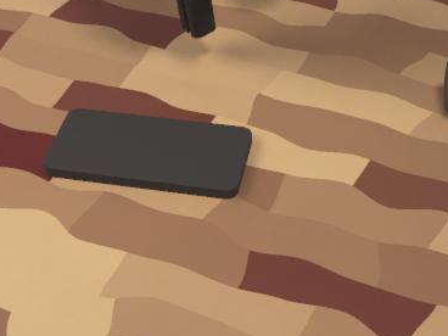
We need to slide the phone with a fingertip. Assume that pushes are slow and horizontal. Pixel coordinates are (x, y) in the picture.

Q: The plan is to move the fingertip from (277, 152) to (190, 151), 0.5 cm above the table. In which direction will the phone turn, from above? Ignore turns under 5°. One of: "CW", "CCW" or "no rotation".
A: no rotation
